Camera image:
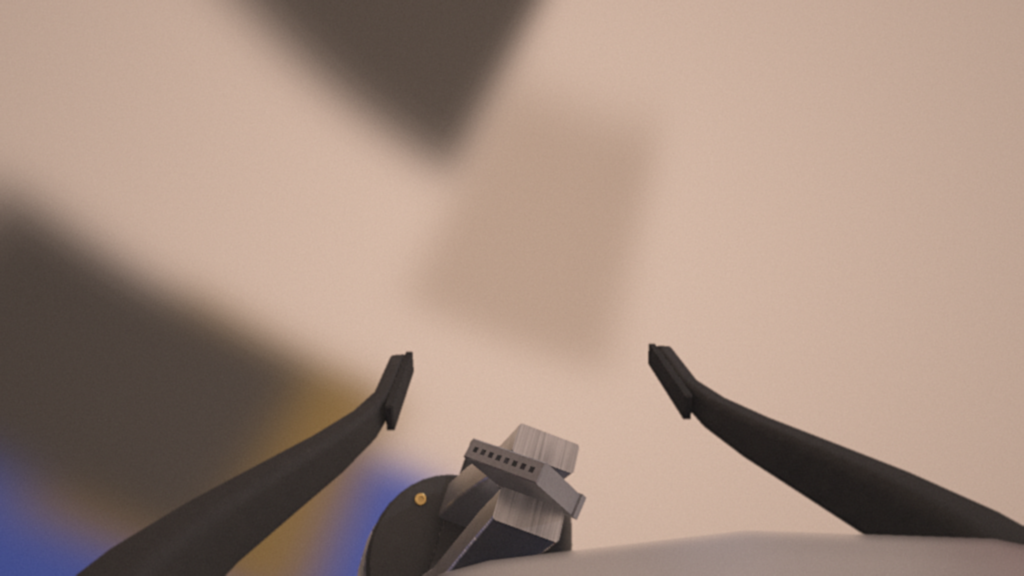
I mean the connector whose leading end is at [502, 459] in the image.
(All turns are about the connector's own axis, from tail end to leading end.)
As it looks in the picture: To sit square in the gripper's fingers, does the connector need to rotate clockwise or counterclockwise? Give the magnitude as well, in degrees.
Counterclockwise, 13.3 degrees
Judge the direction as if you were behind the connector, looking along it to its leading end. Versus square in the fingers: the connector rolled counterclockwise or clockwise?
Counterclockwise
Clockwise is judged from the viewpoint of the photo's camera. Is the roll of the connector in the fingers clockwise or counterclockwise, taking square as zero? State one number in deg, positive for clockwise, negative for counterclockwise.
13.3
